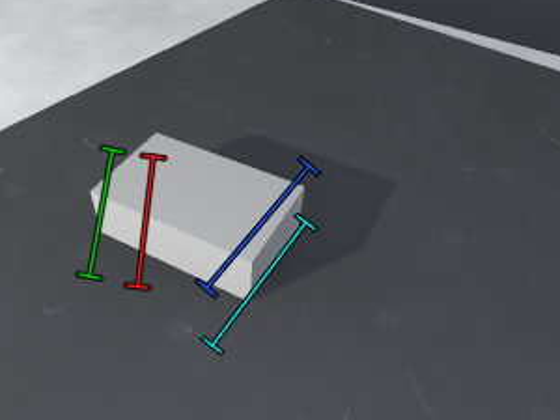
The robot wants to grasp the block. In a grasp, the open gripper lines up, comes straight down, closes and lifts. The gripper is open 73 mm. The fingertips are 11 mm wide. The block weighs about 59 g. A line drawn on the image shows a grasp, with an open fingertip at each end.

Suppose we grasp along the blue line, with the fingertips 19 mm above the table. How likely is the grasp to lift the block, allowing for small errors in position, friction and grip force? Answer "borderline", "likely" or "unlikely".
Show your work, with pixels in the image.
Open fingertips: (206, 288) and (309, 166)
Way in: clear.
The fingers overlap it by 4 mm from their tips.
Width at the pads: 42 mm
Once gripped, the pads press on it about 5° from head-on.
Weight: about 59 g
Center of mass: (198, 210), 27 mm horizontally from the middle of where it's gripped
The pads can hold that.
Answer: likely
